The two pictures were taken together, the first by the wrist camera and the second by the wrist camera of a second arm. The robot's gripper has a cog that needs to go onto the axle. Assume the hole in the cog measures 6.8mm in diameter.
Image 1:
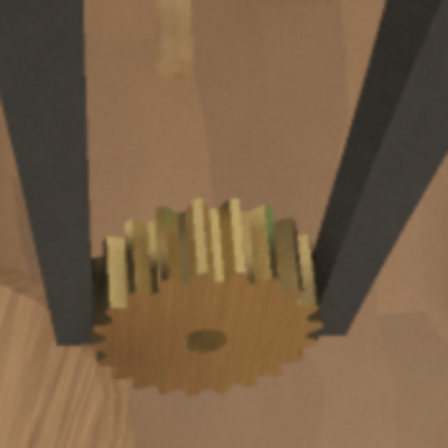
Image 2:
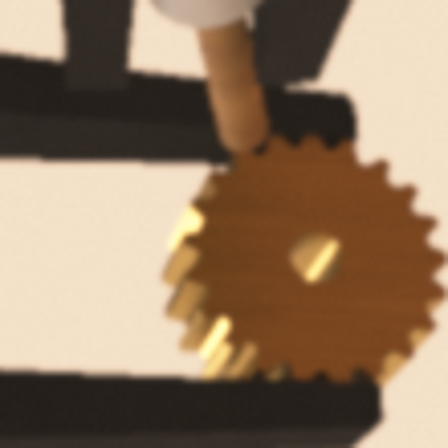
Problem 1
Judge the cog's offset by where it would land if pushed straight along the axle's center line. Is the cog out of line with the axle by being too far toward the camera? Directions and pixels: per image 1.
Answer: No
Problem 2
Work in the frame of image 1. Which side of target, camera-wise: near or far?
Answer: Far.
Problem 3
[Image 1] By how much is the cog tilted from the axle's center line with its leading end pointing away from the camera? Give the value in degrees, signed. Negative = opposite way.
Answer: 21
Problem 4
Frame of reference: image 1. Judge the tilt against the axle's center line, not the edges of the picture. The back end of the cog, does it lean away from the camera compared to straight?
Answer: No
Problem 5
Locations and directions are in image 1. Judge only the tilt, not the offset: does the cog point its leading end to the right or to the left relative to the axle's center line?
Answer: Left
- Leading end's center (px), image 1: (200,273)
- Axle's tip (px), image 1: (175,76)
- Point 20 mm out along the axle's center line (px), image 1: (179,215)
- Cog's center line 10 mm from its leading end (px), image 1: (204,330)
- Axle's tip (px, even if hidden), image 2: (244,135)
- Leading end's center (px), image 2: (317,256)
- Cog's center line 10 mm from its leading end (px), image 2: (294,289)
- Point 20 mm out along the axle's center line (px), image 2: (261,212)
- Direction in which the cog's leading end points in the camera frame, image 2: [0.13, -0.27, -0.96]
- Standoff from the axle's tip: 27.3 mm
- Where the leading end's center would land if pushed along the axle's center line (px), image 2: (302,156)
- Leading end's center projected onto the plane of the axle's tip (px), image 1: (194,93)
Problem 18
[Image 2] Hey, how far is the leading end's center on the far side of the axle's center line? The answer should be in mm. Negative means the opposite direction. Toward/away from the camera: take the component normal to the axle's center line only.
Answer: -4.1
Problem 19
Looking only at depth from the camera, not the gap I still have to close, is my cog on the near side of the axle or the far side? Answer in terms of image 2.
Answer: It's on the near side.
